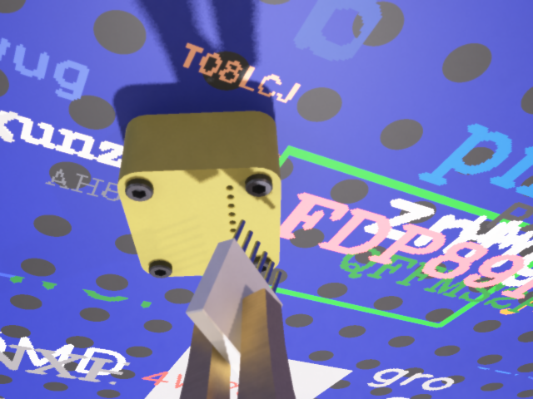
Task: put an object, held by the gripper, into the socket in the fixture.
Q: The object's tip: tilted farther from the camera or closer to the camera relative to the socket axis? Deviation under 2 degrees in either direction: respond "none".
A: farther
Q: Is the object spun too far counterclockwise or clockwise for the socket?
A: Counterclockwise
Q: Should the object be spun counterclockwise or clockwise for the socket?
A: Clockwise
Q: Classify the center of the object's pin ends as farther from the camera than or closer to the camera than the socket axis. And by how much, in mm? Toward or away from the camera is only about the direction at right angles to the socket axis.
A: 0.4 mm closer
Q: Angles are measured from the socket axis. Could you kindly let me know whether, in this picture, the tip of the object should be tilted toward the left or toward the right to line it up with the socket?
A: The tip should be tilted toward the left.
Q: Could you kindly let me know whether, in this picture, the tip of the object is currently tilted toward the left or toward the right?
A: The tip is tilted toward the right.
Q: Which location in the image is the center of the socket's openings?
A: (231, 210)
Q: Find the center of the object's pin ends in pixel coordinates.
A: (261, 248)
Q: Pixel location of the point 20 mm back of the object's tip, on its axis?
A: (237, 309)
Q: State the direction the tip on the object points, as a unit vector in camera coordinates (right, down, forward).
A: [0.26, -0.61, 0.74]
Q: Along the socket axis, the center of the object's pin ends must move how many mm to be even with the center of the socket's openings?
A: 12.3 mm
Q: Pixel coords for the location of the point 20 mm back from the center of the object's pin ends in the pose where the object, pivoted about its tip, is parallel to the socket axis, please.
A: (265, 322)
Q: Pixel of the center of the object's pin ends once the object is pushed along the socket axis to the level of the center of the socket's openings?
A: (259, 208)
